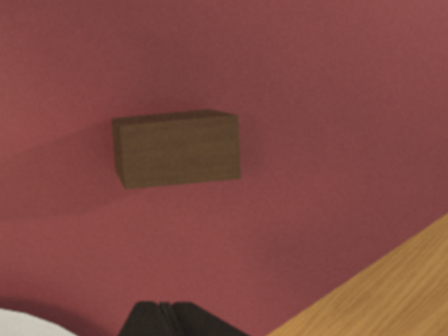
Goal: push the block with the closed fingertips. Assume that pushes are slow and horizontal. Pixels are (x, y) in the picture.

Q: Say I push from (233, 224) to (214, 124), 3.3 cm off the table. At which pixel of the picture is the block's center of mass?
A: (170, 146)

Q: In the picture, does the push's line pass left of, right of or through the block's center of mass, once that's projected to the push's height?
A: Right of it

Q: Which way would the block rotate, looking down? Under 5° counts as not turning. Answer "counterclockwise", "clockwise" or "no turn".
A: counterclockwise
